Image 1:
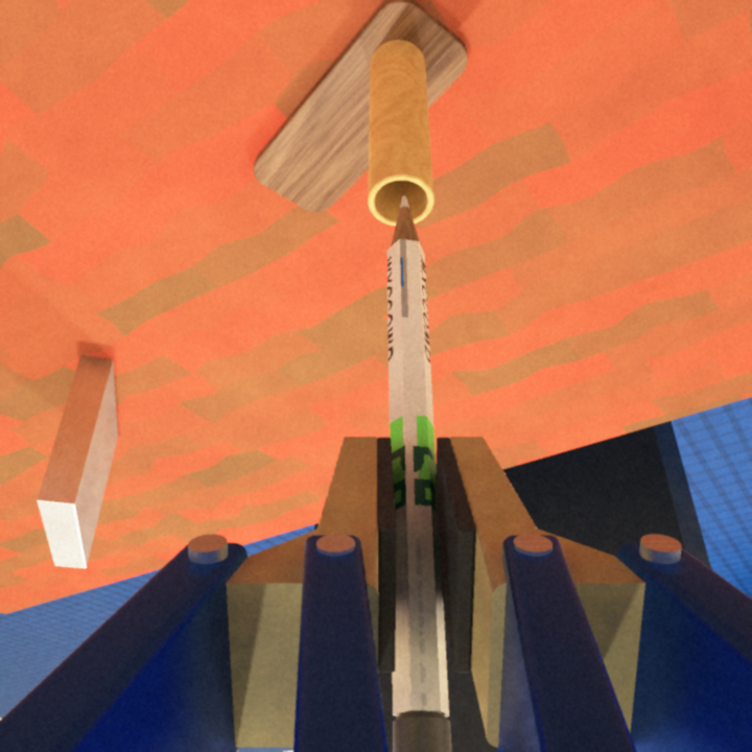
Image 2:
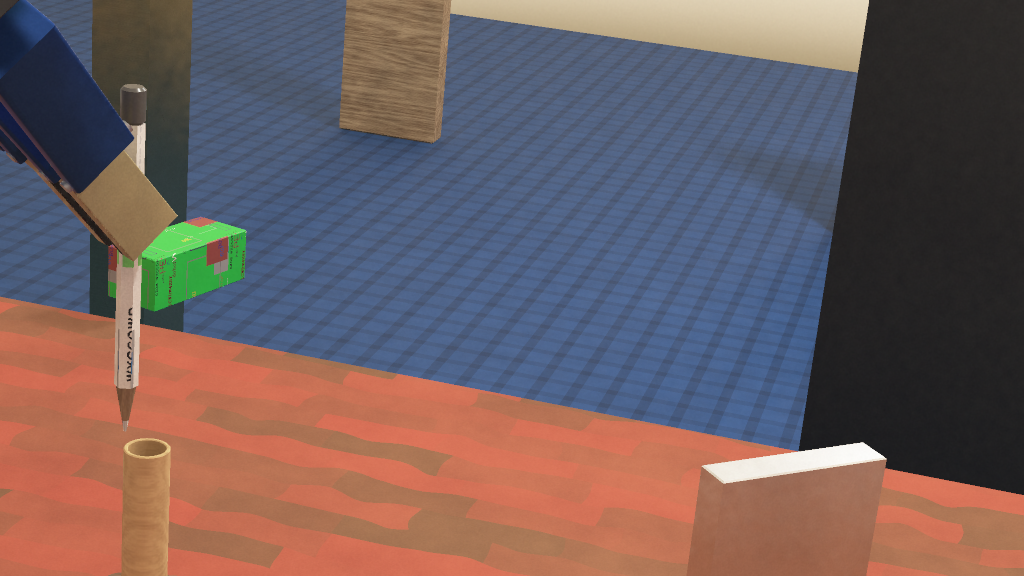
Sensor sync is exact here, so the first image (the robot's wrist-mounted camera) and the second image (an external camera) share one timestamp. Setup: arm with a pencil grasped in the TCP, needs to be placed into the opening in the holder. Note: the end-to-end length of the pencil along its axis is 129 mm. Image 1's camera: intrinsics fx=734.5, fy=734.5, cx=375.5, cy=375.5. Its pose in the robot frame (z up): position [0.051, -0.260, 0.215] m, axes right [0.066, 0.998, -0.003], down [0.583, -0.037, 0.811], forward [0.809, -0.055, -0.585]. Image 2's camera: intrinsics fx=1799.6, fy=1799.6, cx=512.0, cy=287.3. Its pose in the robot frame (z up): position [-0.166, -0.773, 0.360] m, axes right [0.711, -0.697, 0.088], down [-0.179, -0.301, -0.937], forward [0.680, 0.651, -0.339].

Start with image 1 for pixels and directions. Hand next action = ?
Move the pencil 9 mm farther from the camera. Then push it straight in.
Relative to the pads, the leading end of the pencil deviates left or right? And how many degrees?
0.0 deg
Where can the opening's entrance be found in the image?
(401, 202)
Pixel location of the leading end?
(404, 197)
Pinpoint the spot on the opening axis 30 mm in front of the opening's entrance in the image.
(403, 287)
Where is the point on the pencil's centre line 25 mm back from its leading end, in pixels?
(406, 272)
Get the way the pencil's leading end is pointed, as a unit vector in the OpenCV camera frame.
[0.00, -0.82, 0.58]
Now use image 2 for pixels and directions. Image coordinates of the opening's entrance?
(147, 447)
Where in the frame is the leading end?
(125, 431)
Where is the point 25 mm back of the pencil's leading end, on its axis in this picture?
(126, 368)
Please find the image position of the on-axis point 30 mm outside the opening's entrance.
(148, 373)
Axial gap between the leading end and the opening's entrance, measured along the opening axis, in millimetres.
9 mm
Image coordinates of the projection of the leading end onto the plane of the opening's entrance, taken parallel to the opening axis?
(124, 452)
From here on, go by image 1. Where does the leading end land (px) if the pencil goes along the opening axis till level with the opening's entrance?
(403, 174)
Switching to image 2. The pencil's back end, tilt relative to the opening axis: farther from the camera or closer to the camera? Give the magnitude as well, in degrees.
0.4 deg farther
